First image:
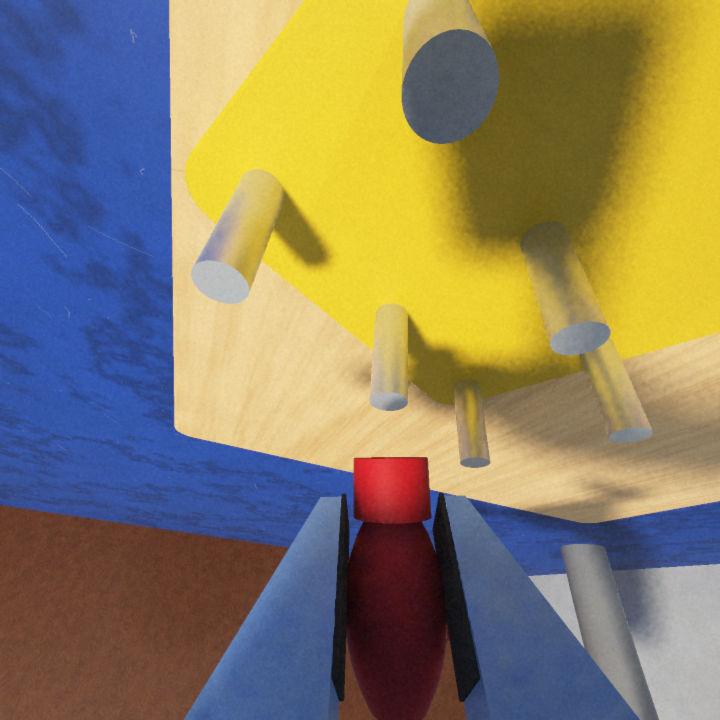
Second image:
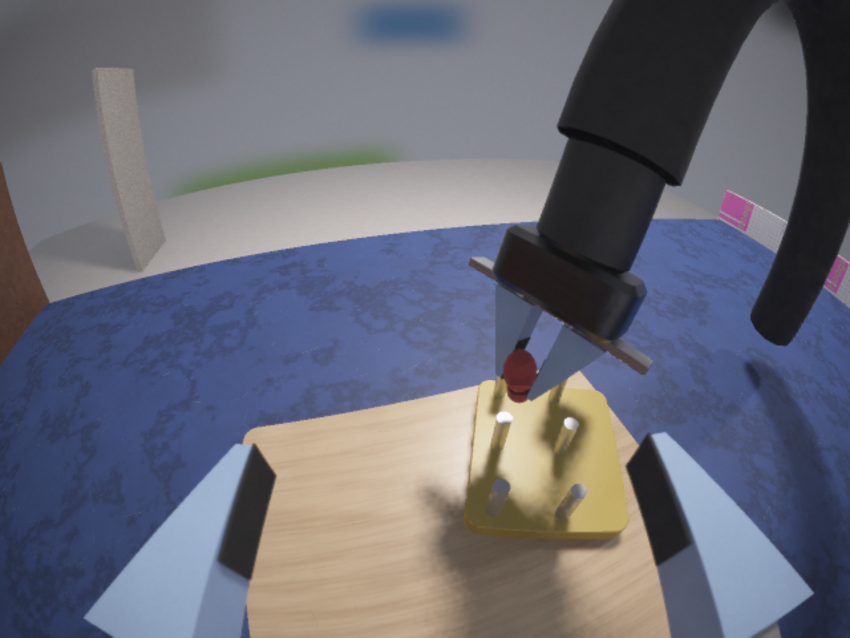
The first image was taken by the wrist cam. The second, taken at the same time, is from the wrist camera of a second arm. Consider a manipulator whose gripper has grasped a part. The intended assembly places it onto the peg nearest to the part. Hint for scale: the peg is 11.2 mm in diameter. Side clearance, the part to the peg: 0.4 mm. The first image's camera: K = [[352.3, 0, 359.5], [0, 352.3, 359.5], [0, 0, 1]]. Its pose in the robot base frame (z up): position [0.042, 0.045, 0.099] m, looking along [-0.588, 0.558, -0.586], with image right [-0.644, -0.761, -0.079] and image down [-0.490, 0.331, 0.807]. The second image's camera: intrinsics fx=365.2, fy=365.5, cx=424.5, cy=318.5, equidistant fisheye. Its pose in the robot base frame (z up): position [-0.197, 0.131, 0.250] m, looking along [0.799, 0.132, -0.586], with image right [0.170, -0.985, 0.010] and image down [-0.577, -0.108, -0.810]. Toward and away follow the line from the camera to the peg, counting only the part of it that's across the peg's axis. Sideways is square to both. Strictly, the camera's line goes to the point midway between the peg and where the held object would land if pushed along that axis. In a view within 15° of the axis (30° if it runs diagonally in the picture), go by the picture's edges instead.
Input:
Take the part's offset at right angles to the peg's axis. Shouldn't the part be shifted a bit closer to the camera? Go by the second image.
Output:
Yes
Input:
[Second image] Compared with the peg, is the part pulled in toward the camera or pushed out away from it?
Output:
Pushed out
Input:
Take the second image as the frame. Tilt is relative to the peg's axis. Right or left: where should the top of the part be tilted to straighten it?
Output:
right
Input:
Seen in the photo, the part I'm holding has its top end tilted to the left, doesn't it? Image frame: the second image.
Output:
Yes
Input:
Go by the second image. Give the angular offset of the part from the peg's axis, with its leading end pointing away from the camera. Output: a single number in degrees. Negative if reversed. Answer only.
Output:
+20.5
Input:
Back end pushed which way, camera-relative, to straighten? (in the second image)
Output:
Away from the camera.
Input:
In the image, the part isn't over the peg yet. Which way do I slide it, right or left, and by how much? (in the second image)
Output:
Left, 5.3 mm
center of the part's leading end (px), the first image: (390, 457)
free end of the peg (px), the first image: (388, 401)
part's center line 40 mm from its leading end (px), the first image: (396, 661)
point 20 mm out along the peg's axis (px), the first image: (386, 470)
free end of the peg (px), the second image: (504, 417)
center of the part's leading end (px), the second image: (519, 391)
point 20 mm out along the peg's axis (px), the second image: (509, 399)
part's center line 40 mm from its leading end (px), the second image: (520, 363)
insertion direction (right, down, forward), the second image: [-0.01, 0.81, 0.59]
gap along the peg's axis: 20.4 mm
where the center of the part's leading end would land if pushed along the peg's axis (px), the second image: (514, 410)
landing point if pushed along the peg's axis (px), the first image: (392, 383)
